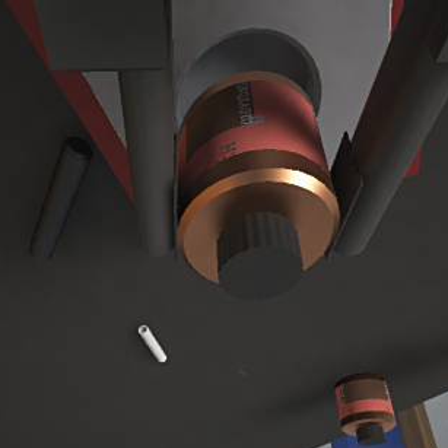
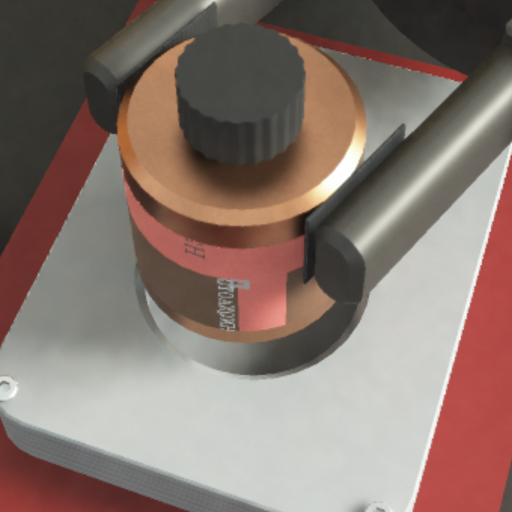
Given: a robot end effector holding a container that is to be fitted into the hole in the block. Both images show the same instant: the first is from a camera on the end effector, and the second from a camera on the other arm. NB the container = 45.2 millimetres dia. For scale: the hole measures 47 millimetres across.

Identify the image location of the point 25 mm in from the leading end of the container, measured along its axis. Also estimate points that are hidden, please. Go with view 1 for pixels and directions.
(250, 191)

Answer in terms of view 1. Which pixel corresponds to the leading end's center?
(244, 140)

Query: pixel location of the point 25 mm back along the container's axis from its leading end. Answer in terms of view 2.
(242, 181)

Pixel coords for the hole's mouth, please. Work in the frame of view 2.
(252, 271)

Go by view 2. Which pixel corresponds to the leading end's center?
(244, 250)

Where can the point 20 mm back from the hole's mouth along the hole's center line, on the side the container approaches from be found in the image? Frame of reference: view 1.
(248, 152)

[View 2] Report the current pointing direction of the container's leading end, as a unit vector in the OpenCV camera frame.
[0.04, 0.61, 0.79]

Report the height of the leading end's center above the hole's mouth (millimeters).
10.9

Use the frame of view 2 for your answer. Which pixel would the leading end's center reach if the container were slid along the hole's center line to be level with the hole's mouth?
(245, 277)

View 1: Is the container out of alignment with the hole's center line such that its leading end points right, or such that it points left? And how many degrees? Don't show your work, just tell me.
0°

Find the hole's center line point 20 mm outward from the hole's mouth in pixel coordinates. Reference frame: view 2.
(251, 221)

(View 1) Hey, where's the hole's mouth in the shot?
(243, 114)

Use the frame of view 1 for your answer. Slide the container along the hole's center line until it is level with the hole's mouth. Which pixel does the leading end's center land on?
(242, 120)

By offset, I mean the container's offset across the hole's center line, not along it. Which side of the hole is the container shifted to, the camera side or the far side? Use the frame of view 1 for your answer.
The far side, 1.9 mm.

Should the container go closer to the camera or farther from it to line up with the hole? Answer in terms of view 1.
Closer

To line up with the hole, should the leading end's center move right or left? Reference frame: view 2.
Right
